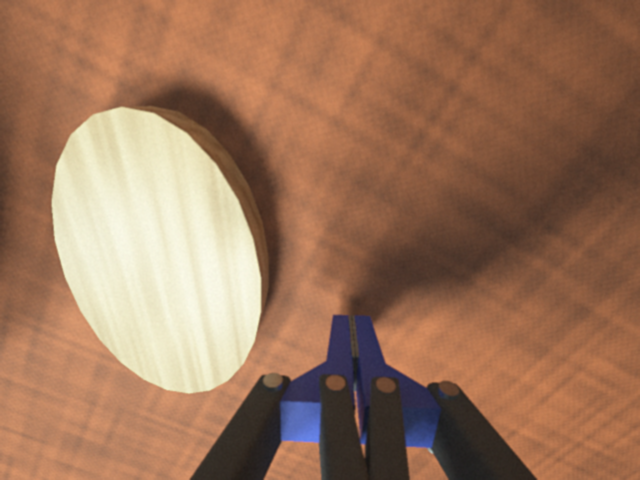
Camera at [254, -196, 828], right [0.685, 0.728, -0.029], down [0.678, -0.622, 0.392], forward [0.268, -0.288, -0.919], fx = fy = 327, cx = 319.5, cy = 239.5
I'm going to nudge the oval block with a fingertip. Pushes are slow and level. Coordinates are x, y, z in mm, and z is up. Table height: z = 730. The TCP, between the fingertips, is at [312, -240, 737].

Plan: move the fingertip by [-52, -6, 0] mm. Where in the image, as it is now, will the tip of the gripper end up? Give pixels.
[222, 238]

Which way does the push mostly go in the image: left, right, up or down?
left

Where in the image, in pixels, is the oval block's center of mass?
[172, 266]

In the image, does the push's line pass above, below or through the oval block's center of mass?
Above it

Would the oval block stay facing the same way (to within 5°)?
No.

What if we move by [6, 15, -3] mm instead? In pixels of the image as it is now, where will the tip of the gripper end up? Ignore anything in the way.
[392, 312]

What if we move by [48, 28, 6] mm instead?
[507, 384]
